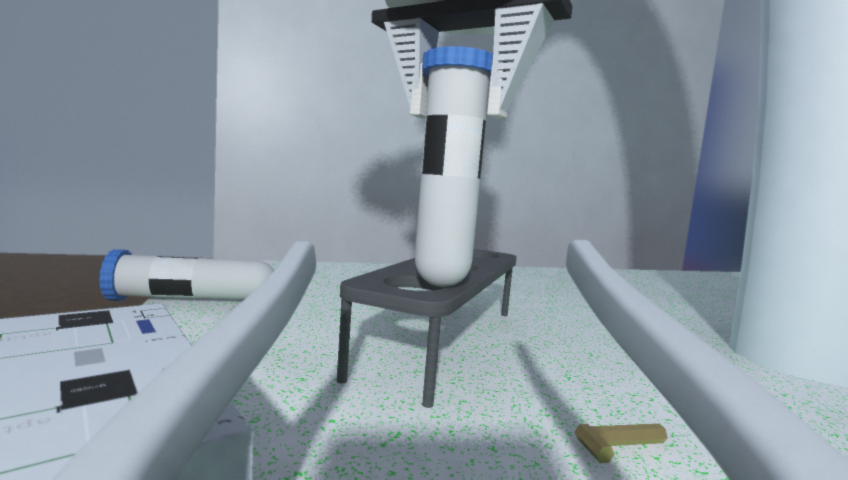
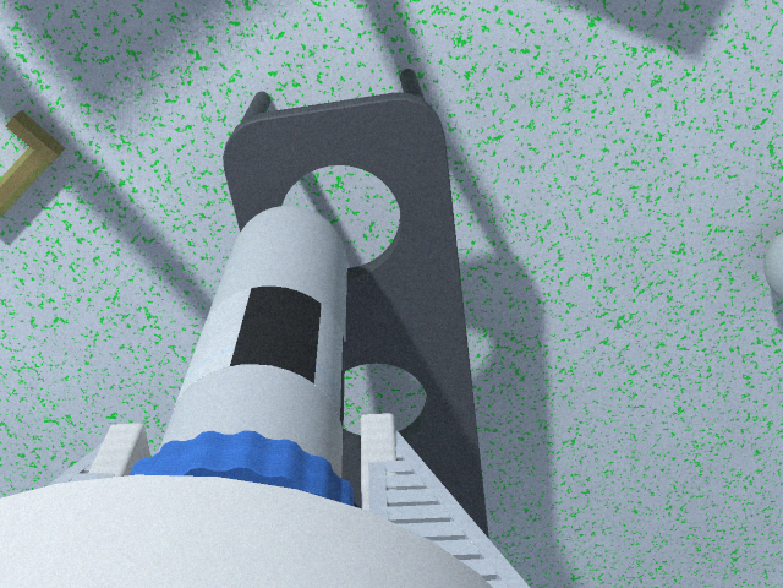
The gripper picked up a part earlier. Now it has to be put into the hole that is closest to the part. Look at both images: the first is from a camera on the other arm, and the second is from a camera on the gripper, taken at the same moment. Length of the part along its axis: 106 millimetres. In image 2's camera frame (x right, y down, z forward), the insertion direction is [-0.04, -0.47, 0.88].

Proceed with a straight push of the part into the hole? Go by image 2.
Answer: Not yet. Shift the part 11 mm to the right and 6 mm nearer to the camera. Then guide it straight in.
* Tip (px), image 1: x=441, y=285
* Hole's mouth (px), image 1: x=415, y=282
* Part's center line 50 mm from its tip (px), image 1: x=450, y=182
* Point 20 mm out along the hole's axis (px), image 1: x=418, y=242
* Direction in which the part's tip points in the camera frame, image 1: [-0.08, 0.99, 0.13]
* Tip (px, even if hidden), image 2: x=293, y=240
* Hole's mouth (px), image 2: x=340, y=224
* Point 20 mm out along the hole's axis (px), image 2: x=338, y=257
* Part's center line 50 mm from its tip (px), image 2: x=274, y=342
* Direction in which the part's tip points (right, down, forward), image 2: [-0.04, -0.47, 0.88]
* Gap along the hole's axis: 0 mm
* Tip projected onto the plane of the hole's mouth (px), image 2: x=294, y=240
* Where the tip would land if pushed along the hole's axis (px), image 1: x=440, y=285
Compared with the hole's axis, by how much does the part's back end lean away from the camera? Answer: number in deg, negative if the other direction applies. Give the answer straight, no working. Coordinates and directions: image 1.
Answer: 0
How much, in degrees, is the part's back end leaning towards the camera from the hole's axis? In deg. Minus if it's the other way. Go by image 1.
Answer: 0
